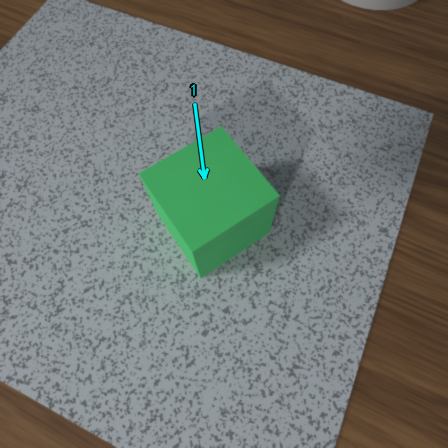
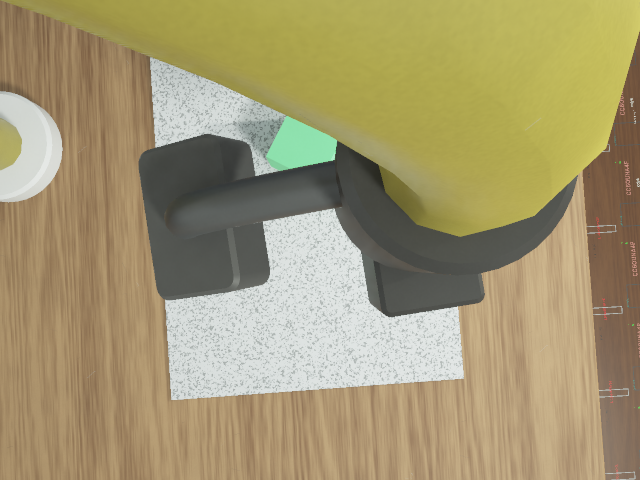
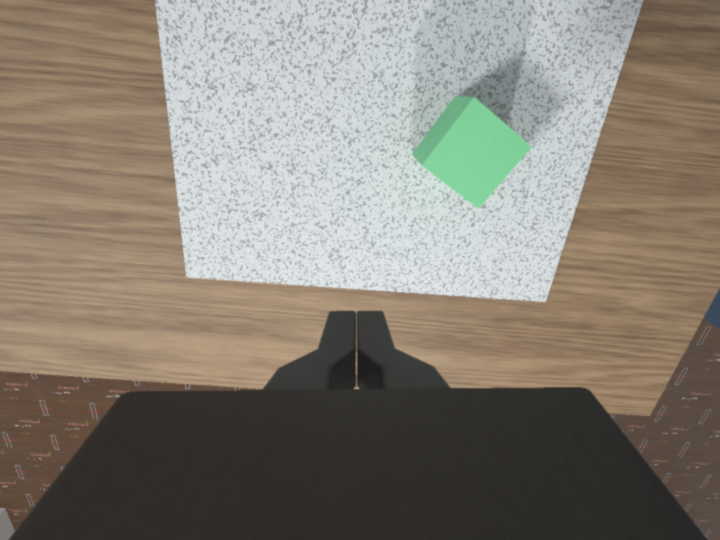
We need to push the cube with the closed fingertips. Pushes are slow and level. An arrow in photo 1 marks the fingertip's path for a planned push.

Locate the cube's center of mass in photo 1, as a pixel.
[210, 206]
